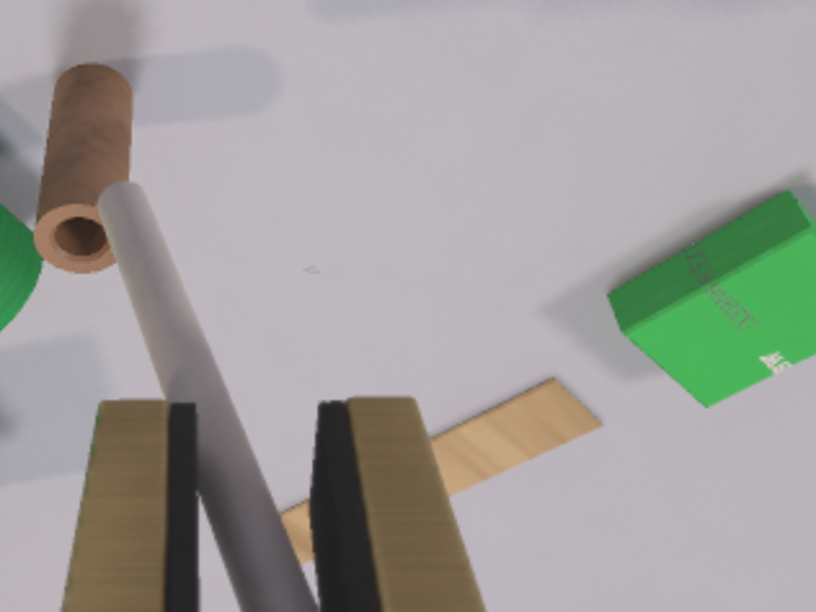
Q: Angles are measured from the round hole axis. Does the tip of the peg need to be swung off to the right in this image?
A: Yes.
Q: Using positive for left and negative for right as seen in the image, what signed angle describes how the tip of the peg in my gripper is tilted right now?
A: 15°
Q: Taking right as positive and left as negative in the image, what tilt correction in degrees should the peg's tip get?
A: 15°
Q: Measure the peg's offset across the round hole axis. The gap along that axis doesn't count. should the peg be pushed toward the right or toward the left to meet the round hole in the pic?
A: toward the left
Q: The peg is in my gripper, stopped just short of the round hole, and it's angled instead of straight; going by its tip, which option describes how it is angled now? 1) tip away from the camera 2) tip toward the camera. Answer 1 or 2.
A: 1
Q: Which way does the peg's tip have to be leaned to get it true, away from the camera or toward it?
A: Toward
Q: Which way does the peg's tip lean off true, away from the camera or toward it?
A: Away
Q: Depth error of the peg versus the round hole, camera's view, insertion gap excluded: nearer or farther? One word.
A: nearer
